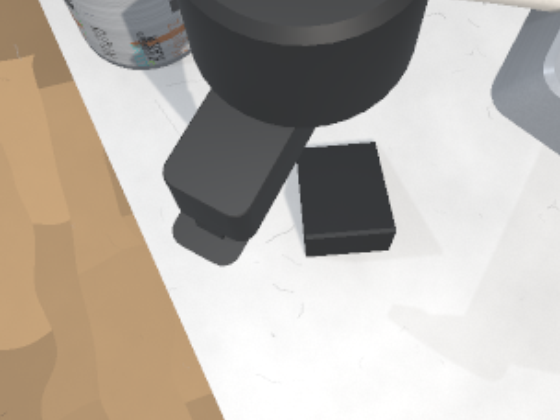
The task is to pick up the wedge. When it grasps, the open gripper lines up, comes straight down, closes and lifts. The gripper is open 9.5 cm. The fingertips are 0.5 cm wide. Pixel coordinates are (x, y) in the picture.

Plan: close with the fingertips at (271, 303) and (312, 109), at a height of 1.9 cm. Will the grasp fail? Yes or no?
Yes
